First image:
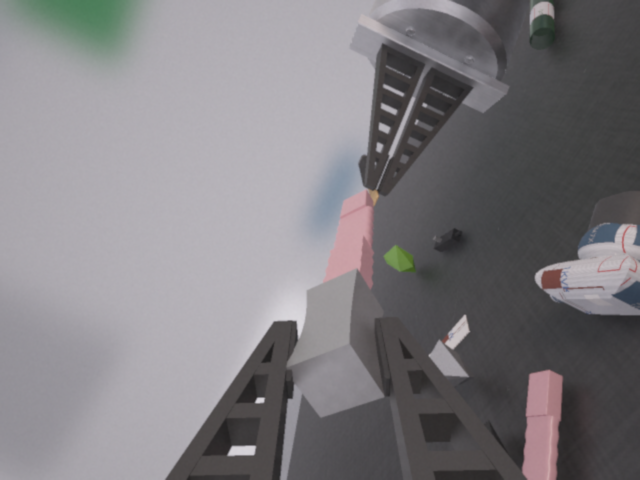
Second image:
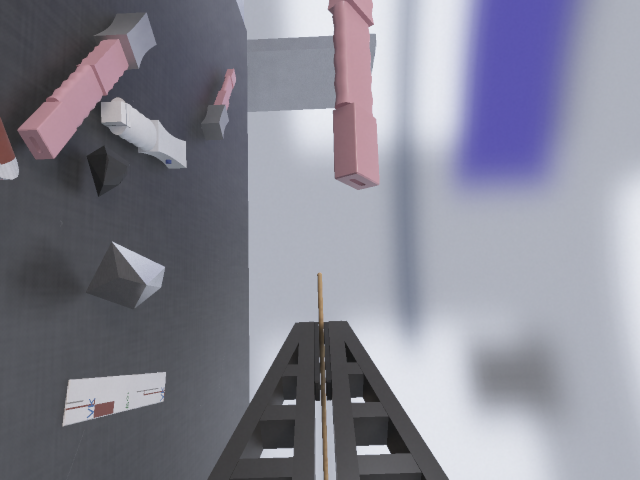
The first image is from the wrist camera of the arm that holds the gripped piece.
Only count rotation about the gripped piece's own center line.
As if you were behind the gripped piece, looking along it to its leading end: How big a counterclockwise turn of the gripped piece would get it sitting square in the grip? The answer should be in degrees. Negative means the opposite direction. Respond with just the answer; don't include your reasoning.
-28
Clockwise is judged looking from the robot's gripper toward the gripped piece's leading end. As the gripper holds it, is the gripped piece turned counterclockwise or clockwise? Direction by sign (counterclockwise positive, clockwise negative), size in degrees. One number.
28
